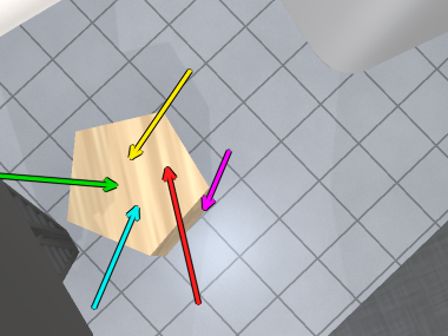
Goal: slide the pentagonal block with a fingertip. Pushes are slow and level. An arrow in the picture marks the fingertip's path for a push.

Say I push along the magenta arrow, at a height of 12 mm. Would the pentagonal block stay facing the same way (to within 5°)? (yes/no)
no
